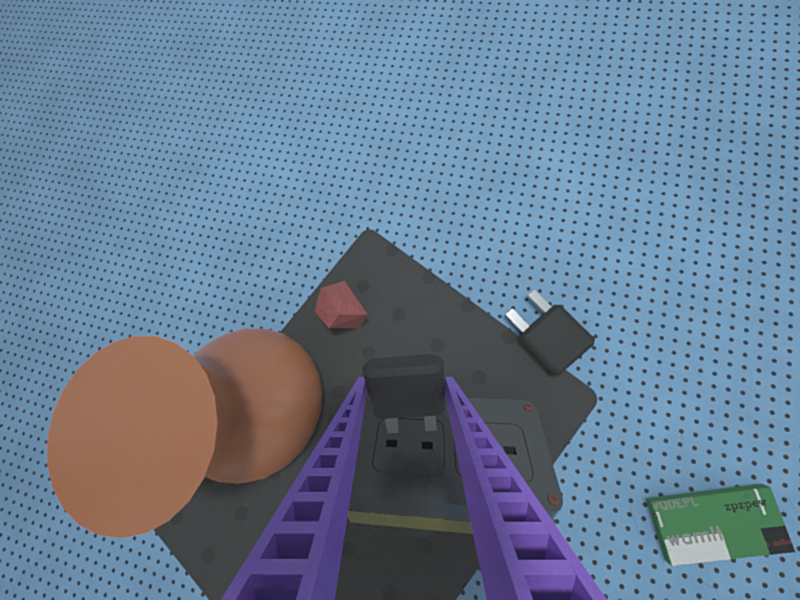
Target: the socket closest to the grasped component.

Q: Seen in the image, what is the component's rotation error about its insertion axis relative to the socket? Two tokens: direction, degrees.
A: anticlockwise 6
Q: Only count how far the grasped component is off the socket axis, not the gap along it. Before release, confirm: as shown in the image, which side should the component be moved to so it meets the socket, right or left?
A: Left
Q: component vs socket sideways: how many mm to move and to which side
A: 2.6 mm, left
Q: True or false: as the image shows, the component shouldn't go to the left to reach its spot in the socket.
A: False
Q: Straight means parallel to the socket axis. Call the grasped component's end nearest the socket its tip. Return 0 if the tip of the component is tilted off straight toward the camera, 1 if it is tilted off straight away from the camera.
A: 0
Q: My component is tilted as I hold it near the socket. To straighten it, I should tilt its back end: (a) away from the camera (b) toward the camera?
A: b
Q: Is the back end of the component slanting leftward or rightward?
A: It slants leftward.
